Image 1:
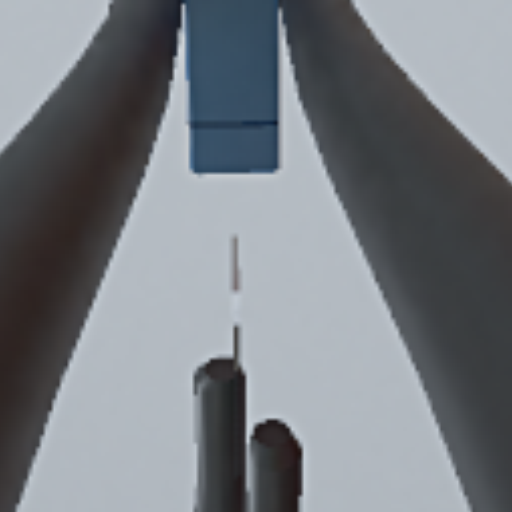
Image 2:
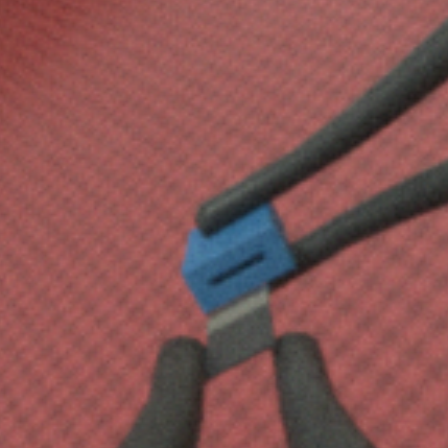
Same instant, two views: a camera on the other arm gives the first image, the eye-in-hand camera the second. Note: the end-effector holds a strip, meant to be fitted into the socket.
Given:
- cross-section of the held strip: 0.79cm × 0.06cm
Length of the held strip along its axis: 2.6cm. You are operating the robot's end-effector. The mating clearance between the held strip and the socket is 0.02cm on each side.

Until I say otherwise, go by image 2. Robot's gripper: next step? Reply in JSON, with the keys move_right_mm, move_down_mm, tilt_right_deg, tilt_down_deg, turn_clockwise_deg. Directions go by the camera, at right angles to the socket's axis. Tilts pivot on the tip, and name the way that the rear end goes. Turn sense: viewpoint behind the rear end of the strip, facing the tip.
{"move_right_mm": 0.2, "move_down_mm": 0.1, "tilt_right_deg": 0, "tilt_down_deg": 0, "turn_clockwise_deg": 0}

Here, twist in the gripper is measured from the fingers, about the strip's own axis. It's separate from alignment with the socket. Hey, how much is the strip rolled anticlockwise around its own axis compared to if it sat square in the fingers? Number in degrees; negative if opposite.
27
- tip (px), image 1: [235, 264]
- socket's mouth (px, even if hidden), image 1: [234, 124]
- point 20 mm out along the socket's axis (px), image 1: [237, 295]
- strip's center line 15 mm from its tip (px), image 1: [237, 376]
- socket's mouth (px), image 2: [238, 270]
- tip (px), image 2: [237, 298]
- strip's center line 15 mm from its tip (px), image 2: [239, 332]
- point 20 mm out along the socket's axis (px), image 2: [239, 307]
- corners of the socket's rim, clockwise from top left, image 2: [209, 281], [263, 252], [267, 259], [213, 288]
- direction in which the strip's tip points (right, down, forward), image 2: [0.01, -0.12, 0.99]
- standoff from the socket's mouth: 16.1 mm
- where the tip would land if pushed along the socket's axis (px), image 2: [237, 269]
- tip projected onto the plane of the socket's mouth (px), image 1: [232, 123]
